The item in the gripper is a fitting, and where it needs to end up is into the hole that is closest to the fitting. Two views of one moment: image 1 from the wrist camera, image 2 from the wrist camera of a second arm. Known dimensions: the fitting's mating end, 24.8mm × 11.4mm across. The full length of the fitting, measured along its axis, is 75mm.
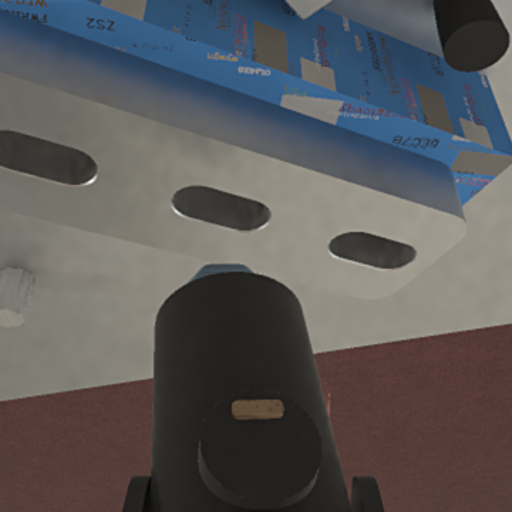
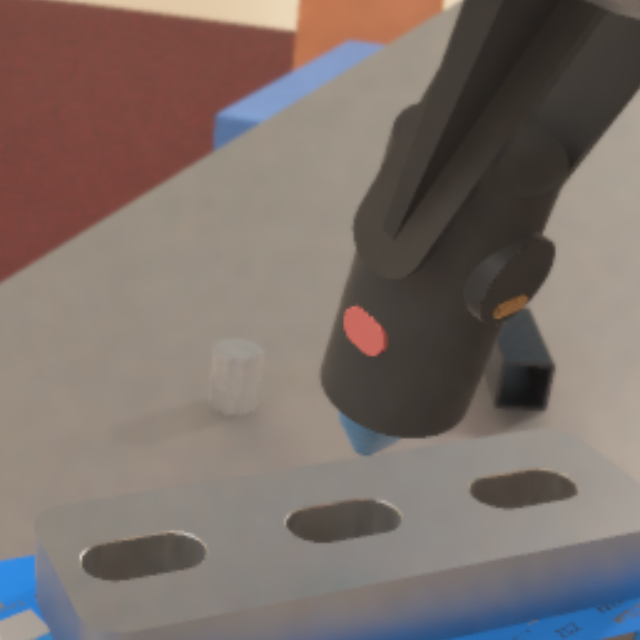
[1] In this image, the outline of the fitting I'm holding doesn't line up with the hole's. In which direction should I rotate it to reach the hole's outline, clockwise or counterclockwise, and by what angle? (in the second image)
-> Clockwise, 18°.

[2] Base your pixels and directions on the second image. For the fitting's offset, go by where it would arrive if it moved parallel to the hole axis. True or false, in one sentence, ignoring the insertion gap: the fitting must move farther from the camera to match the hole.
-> True, it must move farther from the camera.

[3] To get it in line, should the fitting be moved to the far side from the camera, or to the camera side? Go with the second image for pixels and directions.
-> To the far side from the camera, 5.2 mm.

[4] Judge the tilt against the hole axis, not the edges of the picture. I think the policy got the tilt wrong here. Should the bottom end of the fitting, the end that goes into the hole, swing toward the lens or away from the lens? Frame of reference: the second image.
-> toward

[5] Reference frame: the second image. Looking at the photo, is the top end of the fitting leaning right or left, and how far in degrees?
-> Right, 9°

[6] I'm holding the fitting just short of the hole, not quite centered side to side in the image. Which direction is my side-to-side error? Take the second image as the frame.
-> Rightward.

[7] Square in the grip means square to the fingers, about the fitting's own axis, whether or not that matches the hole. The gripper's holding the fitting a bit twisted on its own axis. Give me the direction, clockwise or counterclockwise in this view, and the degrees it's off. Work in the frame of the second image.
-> Clockwise, 6°
